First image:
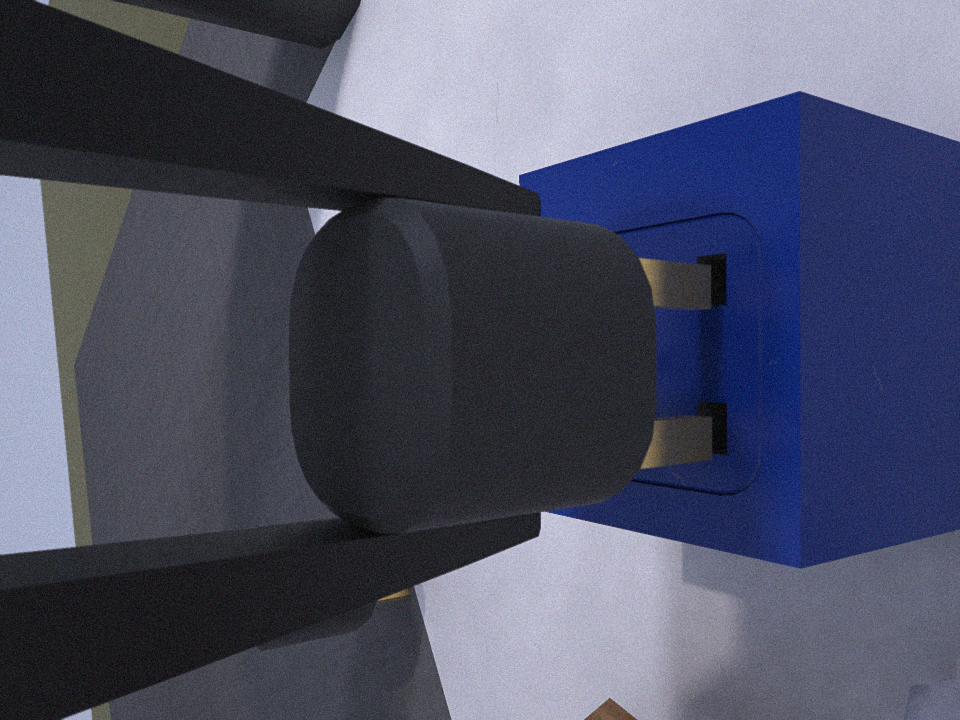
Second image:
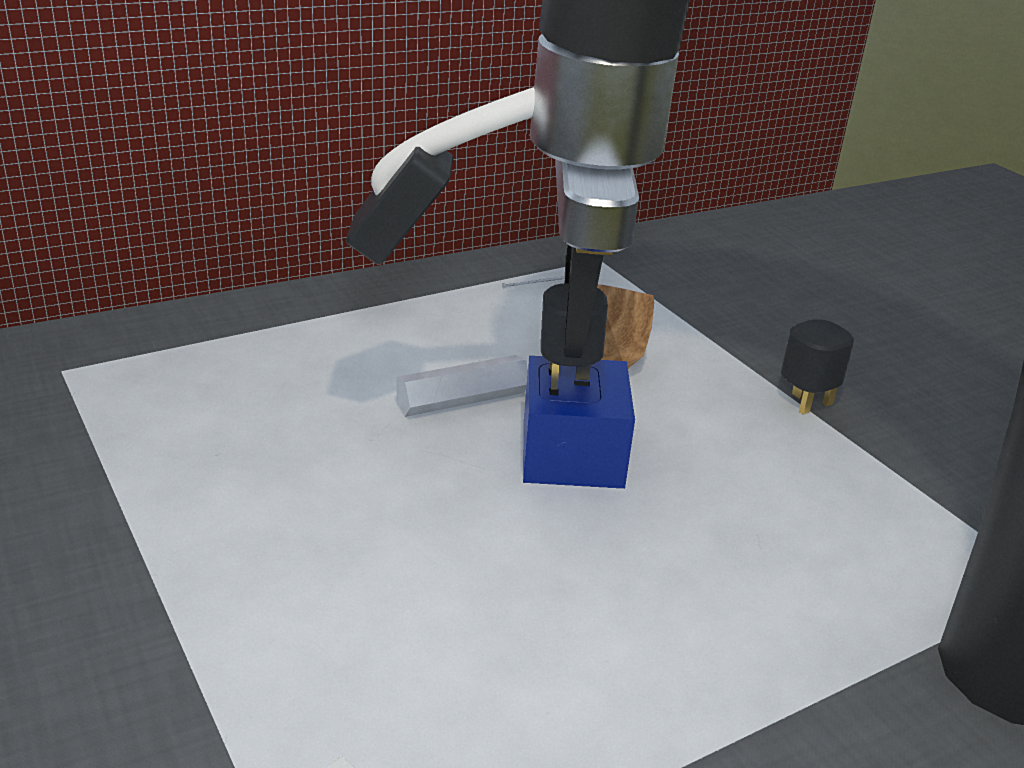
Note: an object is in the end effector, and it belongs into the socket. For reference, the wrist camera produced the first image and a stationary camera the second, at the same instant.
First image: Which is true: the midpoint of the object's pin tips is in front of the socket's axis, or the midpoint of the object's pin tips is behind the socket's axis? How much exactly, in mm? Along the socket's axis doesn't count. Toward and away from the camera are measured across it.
0.0 mm
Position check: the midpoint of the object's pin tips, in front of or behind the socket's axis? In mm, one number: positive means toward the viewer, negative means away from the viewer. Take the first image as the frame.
0.0
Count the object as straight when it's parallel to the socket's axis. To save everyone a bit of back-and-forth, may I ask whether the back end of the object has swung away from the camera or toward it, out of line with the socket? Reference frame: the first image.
Toward
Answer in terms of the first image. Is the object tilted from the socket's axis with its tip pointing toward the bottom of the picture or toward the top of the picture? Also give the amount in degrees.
0.3° up
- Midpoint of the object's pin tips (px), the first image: (652, 362)
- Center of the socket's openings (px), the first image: (662, 354)
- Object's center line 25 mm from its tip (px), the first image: (532, 364)
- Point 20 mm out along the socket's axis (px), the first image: (568, 354)
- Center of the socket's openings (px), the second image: (569, 382)
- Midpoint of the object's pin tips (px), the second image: (569, 378)
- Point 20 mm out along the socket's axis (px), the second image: (572, 353)
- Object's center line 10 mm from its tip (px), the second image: (570, 363)
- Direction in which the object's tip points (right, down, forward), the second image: [-0.03, 0.85, 0.53]
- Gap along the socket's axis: 2.5 mm
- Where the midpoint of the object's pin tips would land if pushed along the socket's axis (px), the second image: (569, 381)
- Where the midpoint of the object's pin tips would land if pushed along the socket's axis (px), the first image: (663, 362)
